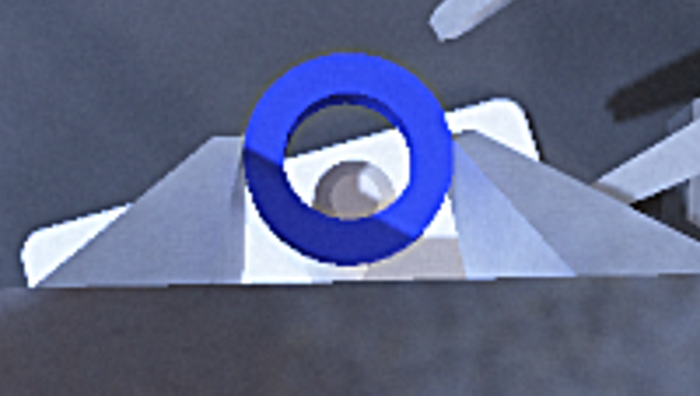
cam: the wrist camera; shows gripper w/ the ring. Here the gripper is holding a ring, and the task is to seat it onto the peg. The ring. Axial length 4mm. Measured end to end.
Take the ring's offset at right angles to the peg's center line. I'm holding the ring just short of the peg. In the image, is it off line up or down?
up
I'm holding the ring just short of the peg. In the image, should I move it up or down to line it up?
down
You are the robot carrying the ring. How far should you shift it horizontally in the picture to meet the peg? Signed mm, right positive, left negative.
+1 mm
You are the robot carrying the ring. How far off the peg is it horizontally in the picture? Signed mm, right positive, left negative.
-1 mm
